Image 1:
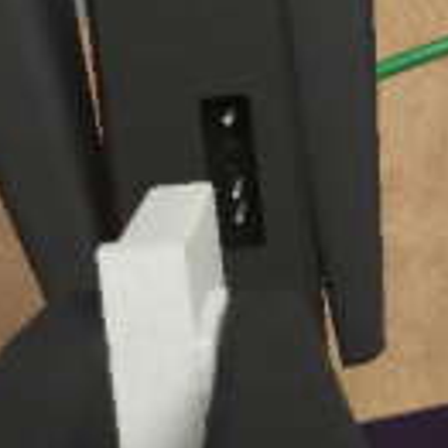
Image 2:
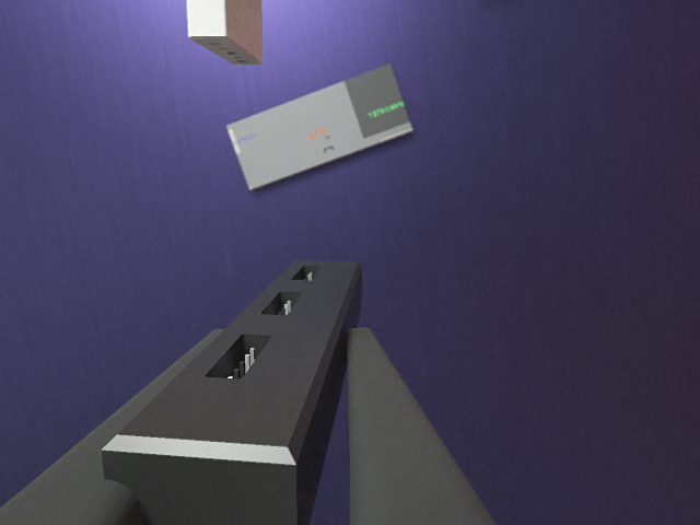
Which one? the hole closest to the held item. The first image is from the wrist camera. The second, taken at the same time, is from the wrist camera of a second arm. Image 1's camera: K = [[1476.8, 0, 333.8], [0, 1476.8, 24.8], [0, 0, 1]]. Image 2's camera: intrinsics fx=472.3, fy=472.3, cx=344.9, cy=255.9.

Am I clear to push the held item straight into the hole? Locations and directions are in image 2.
Yes. It's lined up and straight, so slide it straight in.
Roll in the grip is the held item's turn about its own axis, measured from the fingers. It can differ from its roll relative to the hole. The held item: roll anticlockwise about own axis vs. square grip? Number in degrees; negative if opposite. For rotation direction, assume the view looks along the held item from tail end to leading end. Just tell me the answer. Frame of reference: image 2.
5
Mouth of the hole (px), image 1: x=232, y=172
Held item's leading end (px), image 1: x=192, y=286
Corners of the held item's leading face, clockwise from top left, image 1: x=148, y=187, x=212, y=180, x=235, y=384, x=172, y=390
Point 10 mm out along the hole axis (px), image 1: x=226, y=190
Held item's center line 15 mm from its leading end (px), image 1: x=172, y=341
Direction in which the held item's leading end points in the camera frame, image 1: [0.01, -0.10, 0.99]
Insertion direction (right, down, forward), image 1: [0.00, -0.10, 0.99]
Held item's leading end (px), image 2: x=230, y=53
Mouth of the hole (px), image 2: x=241, y=354
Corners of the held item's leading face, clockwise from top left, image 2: x=187, y=38, x=227, y=38, x=264, y=64, x=232, y=65
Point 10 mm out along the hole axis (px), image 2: x=239, y=298
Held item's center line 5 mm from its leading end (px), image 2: x=229, y=17
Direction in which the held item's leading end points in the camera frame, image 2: [-0.01, 0.98, 0.20]
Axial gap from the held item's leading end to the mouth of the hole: 48.9 mm
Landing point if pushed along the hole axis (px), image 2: x=241, y=354
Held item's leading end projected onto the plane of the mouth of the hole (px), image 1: x=233, y=172
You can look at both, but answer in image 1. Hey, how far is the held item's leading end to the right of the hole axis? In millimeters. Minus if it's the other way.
0.1
